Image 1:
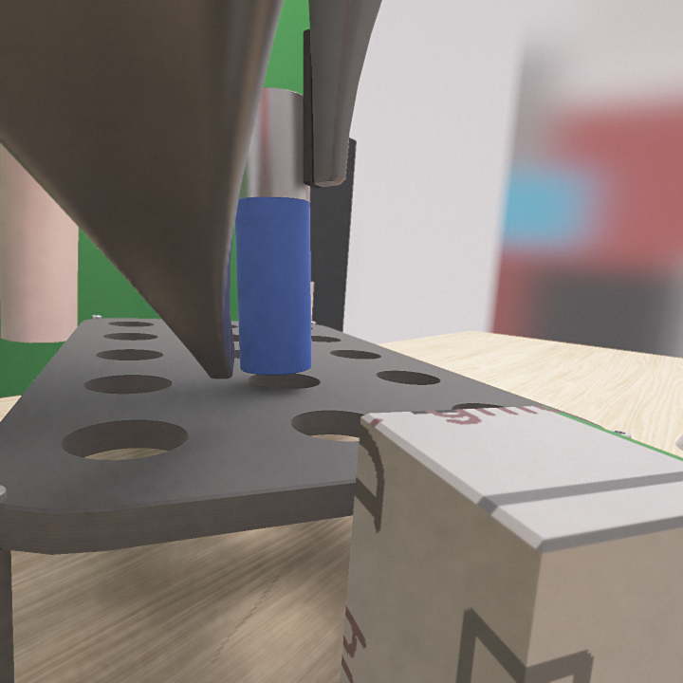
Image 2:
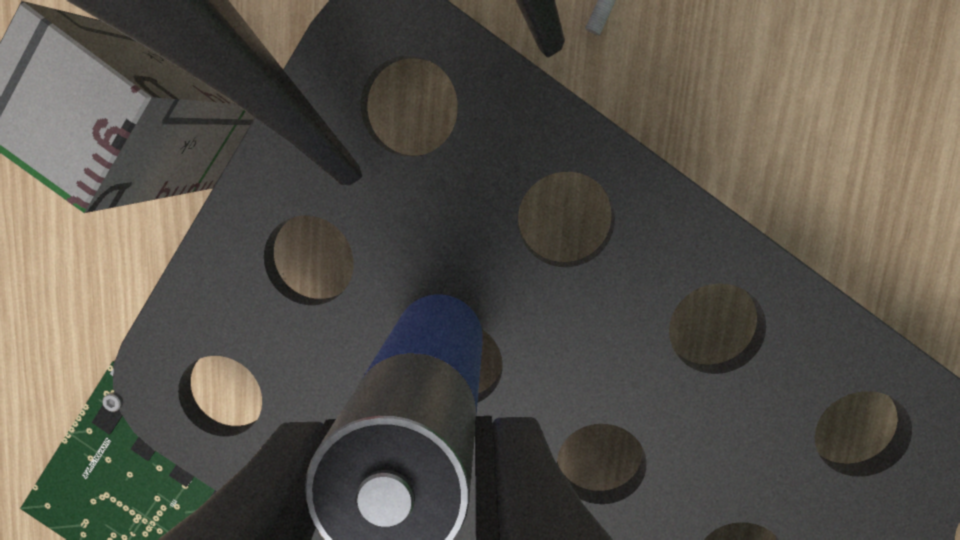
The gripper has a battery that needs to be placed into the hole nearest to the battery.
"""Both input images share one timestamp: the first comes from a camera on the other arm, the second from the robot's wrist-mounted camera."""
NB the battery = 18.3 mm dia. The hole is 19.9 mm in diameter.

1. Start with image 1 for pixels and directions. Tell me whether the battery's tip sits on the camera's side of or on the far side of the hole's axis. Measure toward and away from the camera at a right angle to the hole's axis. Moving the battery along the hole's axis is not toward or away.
camera's side
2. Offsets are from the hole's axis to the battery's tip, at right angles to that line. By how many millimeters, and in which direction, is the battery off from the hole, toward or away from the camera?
8.3 mm toward the camera
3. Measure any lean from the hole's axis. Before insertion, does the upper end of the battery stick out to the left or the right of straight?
left
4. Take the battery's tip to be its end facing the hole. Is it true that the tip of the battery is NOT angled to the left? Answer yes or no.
yes
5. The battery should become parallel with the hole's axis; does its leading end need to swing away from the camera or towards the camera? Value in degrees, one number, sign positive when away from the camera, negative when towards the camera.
-1
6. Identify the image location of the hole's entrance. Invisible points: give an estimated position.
(284, 380)
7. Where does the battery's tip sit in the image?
(276, 368)
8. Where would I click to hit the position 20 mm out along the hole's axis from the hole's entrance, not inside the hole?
(288, 308)
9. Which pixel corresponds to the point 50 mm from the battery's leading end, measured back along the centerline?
(271, 165)
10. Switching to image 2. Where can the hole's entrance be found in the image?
(457, 364)
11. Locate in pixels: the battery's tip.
(439, 336)
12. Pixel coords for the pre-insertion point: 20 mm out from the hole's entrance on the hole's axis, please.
(445, 402)
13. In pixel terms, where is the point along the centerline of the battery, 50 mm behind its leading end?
(405, 437)
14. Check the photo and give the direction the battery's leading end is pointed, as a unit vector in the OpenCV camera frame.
[0.03, -0.17, 0.99]
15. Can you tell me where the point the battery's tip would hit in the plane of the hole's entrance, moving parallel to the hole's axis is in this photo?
(442, 329)
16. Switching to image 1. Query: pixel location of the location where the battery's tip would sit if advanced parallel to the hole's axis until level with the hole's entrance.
(275, 386)
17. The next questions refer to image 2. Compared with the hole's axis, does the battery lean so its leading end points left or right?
left
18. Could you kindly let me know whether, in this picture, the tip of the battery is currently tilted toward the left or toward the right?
The tip is tilted toward the left.
